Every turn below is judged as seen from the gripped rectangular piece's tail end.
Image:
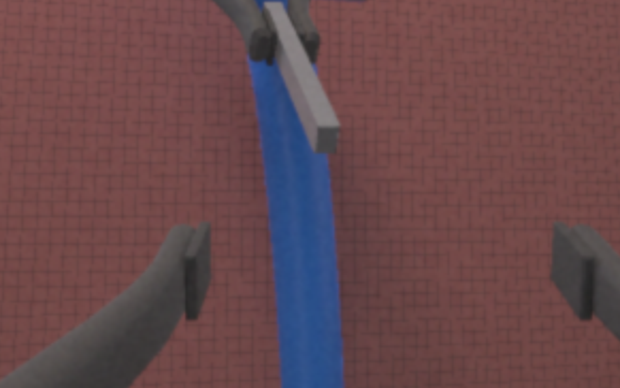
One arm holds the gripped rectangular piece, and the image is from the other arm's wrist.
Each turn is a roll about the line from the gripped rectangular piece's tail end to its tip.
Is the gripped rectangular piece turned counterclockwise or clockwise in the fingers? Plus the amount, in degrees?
4° clockwise
